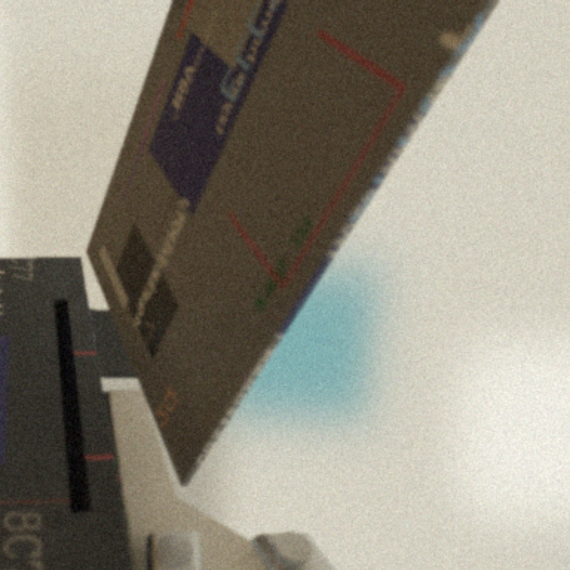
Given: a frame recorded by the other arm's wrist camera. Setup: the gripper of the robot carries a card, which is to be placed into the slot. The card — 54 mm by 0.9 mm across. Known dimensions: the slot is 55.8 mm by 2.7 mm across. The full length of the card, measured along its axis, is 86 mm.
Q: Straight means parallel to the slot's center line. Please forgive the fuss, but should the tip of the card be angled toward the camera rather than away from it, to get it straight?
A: Yes
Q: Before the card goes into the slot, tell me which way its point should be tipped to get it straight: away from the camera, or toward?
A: Toward
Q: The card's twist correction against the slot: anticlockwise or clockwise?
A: The twist correction is clockwise.
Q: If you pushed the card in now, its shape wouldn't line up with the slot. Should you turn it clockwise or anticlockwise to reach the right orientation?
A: Turn it clockwise.
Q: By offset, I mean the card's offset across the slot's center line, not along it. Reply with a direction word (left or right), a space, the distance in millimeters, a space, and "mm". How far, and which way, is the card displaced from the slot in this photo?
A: right 9 mm
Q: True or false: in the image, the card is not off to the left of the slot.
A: True
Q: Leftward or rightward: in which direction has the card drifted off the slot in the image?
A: Rightward
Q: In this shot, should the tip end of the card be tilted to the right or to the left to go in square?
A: It should be tilted to the right.
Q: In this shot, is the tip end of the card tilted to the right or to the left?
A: It's tilted to the left.
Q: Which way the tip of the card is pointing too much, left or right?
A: It points too much to the left.
